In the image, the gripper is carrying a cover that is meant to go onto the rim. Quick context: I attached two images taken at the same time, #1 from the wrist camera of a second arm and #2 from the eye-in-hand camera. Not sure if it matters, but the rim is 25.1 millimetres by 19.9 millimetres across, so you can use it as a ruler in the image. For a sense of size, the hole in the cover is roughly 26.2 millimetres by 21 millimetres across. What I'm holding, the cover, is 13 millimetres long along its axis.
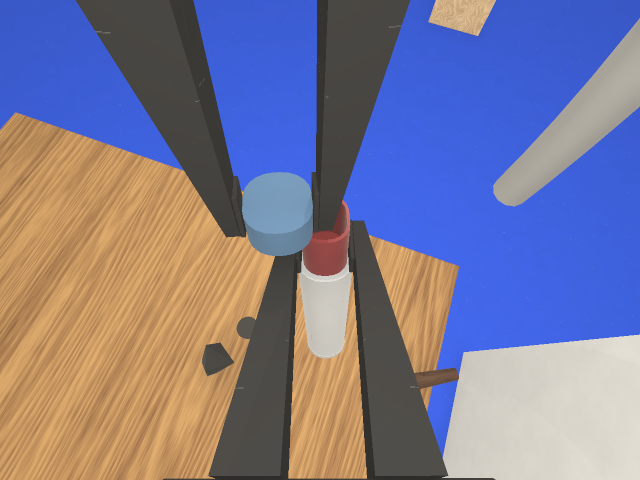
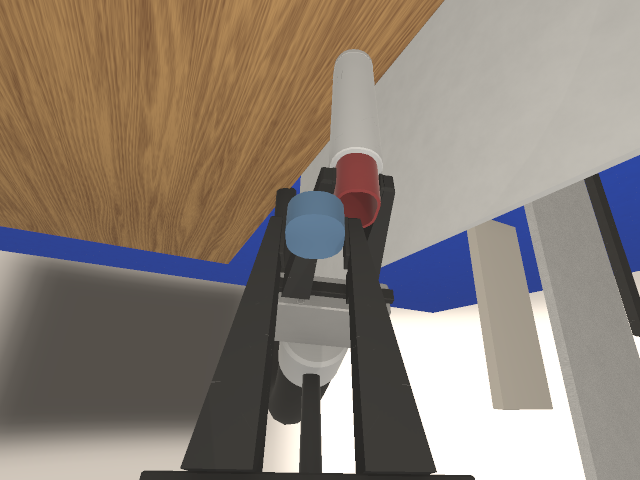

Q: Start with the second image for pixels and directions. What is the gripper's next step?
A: Swing the cover's tail end 2 degrees to the left, pivoting on its leading end. Turn it 5 degrees clockwise, as seen from its tail end. Shift the cover 17.7 mm to the right and 2.0 mm nearer to the camera. Then slide it straight on.
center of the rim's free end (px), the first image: (324, 217)
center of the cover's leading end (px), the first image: (280, 224)
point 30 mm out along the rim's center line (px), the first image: (324, 157)
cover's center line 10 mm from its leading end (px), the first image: (278, 207)
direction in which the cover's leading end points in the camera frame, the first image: [-0.02, 0.60, 0.80]
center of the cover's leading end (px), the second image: (315, 215)
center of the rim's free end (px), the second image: (355, 210)
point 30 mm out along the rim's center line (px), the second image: (357, 266)
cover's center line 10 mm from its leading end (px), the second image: (315, 232)
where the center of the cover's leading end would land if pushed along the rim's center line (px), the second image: (315, 212)
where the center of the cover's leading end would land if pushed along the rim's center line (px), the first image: (280, 227)
